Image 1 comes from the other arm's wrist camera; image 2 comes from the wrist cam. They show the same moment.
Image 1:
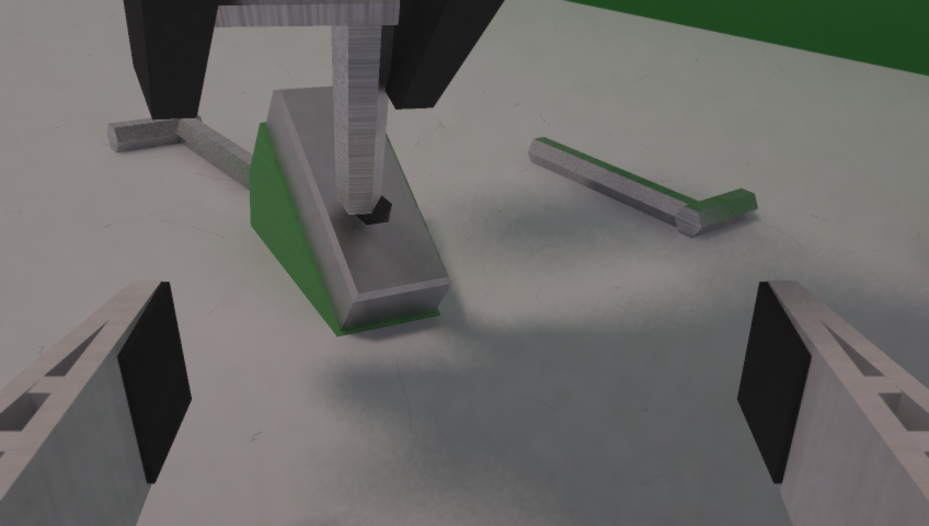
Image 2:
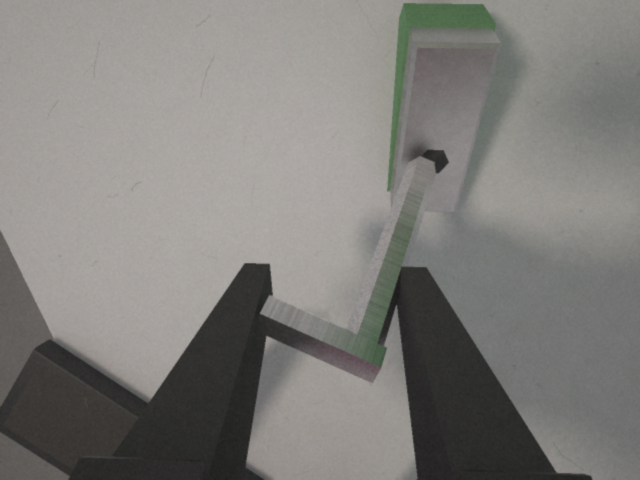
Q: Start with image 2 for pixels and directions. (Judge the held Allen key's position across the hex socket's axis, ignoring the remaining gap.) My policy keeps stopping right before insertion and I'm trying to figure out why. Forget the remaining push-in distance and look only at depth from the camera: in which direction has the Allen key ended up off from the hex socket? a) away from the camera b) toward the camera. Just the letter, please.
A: b
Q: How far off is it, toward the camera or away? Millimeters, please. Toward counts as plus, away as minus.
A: +1.4 mm
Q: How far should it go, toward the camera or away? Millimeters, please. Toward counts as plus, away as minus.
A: -1.4 mm
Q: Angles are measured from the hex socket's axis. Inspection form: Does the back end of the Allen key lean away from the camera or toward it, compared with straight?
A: The back end leans 2° away from the camera.
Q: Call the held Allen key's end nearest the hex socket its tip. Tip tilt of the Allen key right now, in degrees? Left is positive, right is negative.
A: -17°
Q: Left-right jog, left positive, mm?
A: -3.7 mm
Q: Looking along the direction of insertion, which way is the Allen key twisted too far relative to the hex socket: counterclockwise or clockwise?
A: clockwise
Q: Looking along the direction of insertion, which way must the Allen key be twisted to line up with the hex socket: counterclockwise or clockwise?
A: counterclockwise
